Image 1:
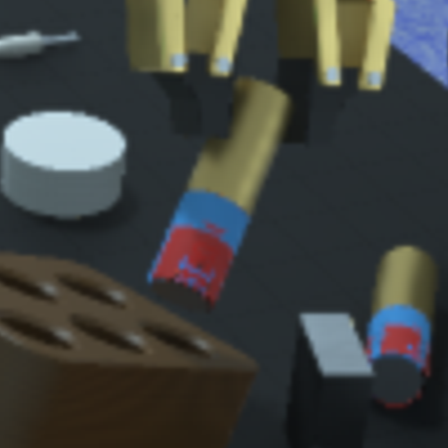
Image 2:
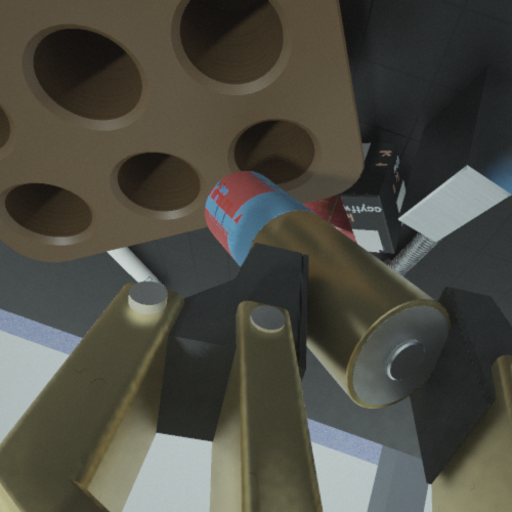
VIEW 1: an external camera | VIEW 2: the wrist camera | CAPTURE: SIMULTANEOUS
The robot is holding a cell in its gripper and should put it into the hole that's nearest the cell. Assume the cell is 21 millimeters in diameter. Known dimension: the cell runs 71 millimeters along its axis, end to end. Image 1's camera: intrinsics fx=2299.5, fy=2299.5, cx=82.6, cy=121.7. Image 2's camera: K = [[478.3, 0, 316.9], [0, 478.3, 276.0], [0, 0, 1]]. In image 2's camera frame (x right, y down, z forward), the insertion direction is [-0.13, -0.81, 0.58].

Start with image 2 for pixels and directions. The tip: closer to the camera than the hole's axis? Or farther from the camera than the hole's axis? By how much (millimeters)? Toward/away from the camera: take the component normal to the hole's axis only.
4.2 mm farther

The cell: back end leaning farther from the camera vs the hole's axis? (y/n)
No

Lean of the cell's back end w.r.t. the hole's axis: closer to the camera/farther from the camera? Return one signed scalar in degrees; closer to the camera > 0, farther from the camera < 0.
23

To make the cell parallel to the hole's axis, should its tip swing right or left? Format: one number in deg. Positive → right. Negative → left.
21
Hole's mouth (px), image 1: (178, 338)
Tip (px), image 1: (179, 295)
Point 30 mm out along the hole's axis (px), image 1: (215, 247)
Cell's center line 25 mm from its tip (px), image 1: (209, 222)
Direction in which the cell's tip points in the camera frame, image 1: [-0.38, 0.84, -0.39]
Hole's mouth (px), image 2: (275, 158)
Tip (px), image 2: (242, 208)
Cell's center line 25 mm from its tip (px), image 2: (282, 245)
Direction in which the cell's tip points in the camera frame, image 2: [-0.48, -0.45, 0.75]
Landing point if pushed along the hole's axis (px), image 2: (240, 172)
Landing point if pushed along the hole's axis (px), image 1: (161, 339)

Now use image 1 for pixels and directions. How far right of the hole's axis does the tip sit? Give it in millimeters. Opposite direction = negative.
-4.4

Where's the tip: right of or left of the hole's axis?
Left

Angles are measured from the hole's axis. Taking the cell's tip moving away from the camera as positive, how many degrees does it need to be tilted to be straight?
31°

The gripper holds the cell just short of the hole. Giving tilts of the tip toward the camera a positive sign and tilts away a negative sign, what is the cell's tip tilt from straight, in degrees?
+31°
